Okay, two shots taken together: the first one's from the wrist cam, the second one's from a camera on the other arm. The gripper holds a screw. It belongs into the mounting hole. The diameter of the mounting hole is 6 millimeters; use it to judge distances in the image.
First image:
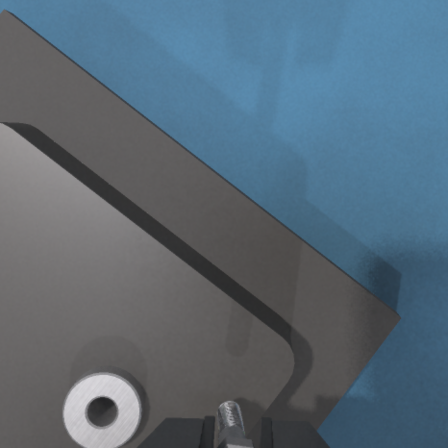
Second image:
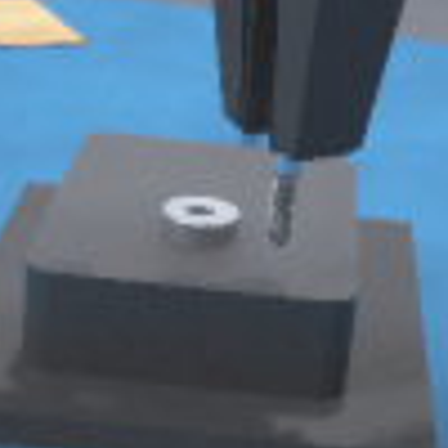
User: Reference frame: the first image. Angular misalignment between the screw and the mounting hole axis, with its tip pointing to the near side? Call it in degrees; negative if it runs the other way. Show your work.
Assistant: Tip at (229, 412)
10 mm back along its center line: (231, 429)
If it were straight, that would be at (227, 430)
The difference has a component of 1.2 px to the near side
At about 5.34 px/mm, that's 1.2 / 5.34 = 0.2 mm
Its tail end leans asin(0.2 / 10) = 1° that way, so its tip points to the far side
Answer: -1
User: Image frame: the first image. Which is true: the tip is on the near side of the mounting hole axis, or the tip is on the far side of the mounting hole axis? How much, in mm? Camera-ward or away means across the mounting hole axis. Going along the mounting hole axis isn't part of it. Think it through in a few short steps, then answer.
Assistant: The first image: tip at (229, 412), mounting hole at (101, 412)
The second image: tip at (277, 240), mounting hole at (201, 209)
Let g be the gap along the axis, d the offset away from the first image's camera, and s the offset to the right in the first image
s ≈ 24.7 mm
In the first image it looks -10.8 mm out along the axis: 0.35 g + 0.92 d - 0.18 s = -10.8
In the second image it looks -4.6 mm out along the axis: 0.93 g - 0.11 d - 0.35 s = -4.6
Solving: g = 3.4 mm, d = -8.2 mm
Answer: near side, 8.2 mm
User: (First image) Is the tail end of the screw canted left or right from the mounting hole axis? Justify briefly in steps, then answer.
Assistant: Tip at (229, 412)
10 mm back along its center line: (231, 429)
If it were straight, that would be at (227, 430)
The difference has a component of 3.5 px right
At about 5.21 px/mm, that's 3.5 / 5.21 = 0.7 mm
Its tail end leans asin(0.7 / 10) = 4° that way, so its tip points left
Answer: right
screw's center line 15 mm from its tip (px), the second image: (288, 169)
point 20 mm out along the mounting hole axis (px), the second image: (208, 117)
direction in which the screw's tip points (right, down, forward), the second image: [-0.14, 0.88, 0.46]
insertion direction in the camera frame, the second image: [-0.10, 0.91, 0.41]
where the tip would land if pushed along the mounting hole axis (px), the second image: (275, 255)
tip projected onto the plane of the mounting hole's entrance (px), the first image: (229, 407)
